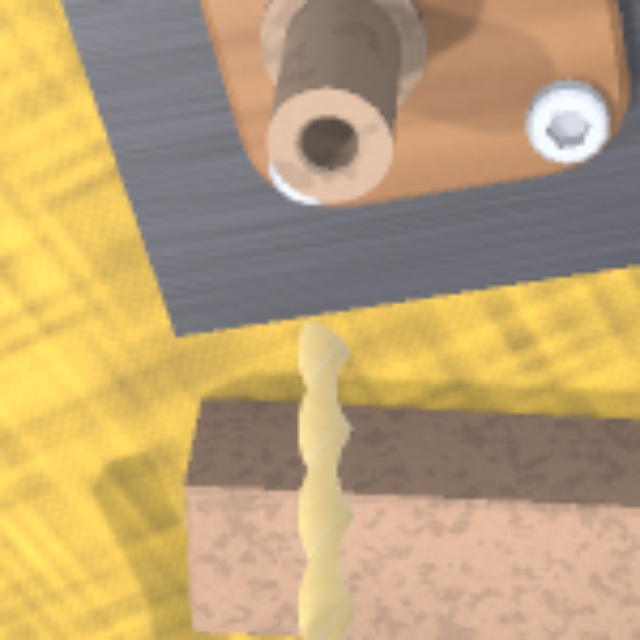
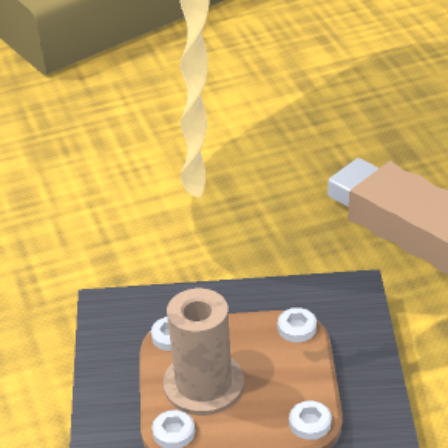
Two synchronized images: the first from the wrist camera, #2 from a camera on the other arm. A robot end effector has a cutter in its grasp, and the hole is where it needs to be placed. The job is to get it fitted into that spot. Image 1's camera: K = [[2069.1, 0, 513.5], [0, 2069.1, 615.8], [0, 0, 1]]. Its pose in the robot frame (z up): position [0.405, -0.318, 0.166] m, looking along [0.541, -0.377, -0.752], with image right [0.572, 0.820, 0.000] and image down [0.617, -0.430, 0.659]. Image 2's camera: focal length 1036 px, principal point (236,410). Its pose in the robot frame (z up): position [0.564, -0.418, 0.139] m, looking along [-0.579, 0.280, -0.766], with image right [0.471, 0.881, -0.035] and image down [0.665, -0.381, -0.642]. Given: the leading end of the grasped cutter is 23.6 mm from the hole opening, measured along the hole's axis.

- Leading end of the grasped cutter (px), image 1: (323,336)
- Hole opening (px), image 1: (329,146)
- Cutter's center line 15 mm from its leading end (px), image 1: (325,476)
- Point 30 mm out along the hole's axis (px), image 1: (298,376)
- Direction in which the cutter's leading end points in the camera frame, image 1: [-0.08, -0.67, 0.74]
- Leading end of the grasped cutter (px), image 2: (193,190)
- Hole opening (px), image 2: (197,309)
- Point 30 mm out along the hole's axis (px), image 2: (182,145)
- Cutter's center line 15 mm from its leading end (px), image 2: (193,95)
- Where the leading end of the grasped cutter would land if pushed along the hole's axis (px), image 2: (203,315)
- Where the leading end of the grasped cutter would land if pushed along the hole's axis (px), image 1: (345,160)

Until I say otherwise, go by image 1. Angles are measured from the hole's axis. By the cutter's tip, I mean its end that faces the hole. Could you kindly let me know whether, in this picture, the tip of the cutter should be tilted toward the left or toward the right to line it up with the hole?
The tip should be tilted toward the right.

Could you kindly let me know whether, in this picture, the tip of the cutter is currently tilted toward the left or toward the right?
The tip is tilted toward the left.

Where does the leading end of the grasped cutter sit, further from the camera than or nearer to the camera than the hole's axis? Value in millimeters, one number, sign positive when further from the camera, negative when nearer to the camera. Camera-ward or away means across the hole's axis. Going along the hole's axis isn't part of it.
1.0

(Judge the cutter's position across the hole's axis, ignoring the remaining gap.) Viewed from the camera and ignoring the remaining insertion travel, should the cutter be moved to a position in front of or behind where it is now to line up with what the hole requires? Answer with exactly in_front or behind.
in_front

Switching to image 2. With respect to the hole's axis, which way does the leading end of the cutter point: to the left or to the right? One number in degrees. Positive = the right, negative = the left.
-4

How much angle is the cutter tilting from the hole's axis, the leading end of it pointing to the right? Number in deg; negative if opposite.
-4

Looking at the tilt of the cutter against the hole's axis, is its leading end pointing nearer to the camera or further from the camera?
Further

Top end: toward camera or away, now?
toward
